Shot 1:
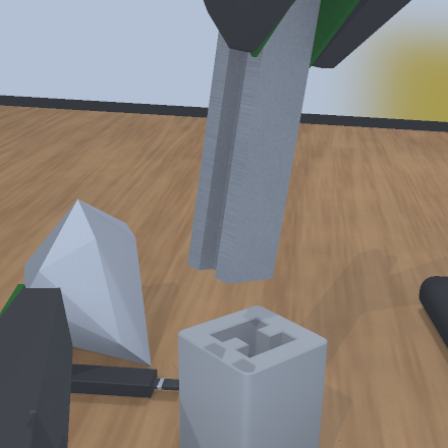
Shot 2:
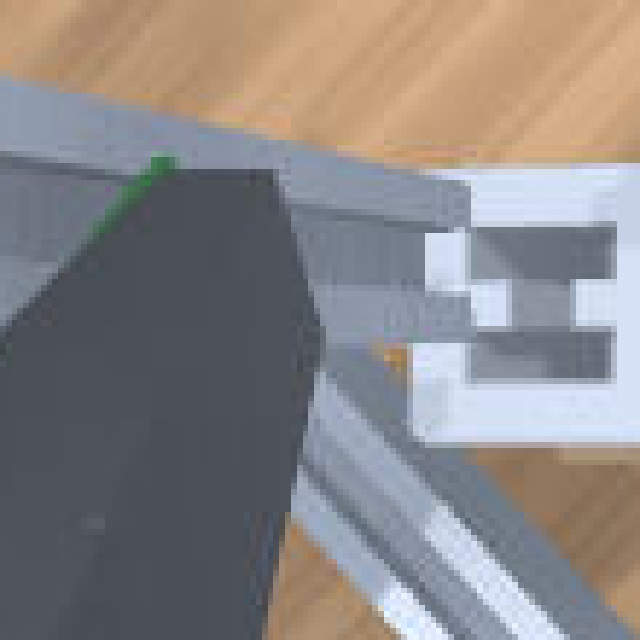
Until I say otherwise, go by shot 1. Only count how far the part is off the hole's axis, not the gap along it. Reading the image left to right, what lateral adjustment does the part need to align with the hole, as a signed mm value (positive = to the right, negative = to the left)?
+5.7 mm
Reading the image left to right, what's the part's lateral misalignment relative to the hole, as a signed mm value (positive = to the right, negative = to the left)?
-5.7 mm
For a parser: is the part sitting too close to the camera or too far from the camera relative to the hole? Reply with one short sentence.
It is too close to the camera.
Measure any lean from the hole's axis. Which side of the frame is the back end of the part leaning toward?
Right
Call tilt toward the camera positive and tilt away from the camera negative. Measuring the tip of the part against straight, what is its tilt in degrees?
+6°
